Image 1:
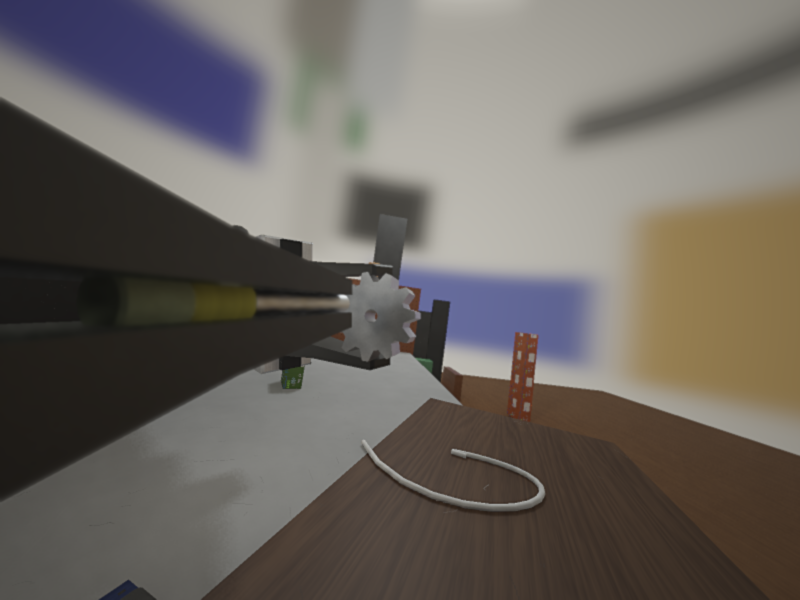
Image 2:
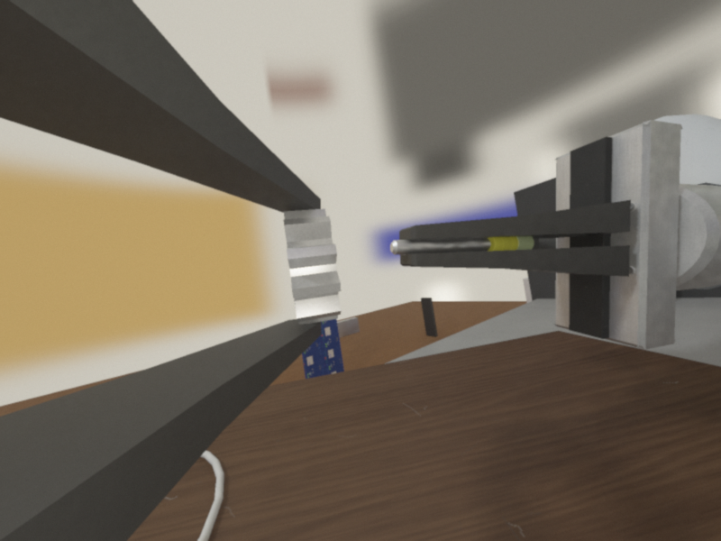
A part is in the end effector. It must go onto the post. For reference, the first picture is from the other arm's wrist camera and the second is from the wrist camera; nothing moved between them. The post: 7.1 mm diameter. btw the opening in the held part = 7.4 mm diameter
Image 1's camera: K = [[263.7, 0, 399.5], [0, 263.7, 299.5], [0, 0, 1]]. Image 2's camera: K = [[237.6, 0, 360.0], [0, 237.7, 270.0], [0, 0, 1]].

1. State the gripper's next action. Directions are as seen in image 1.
Tilt the part's back end 4° up in the image, pivoting on its leading end. Move the part 6.8 mm up in the image and 1.4 mm farther from the camera. Then guide it straight on.
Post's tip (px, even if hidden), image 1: [343, 303]
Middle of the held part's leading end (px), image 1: [370, 315]
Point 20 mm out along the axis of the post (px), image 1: [361, 303]
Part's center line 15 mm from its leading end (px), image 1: [379, 316]
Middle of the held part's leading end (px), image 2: [330, 264]
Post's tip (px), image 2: [391, 247]
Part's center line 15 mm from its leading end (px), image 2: [296, 268]
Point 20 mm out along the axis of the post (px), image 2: [350, 248]
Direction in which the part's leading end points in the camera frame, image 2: [0.96, -0.13, 0.24]
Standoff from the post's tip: 29.5 mm
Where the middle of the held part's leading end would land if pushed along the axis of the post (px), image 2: [390, 261]
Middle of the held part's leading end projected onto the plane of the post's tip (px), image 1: [347, 318]
